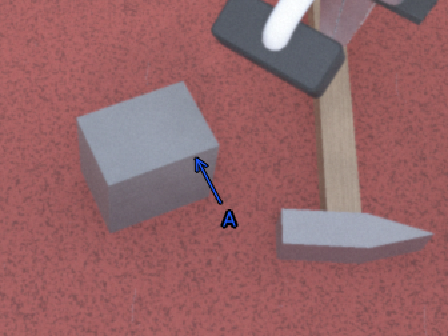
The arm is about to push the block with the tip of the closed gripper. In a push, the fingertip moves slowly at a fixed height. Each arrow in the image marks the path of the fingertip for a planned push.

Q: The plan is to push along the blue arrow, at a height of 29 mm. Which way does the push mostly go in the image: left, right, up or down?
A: up

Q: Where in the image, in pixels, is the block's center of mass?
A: [145, 158]

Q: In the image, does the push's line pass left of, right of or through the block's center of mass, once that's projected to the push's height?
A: Right of it

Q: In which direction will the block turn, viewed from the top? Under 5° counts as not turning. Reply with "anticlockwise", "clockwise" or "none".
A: anticlockwise
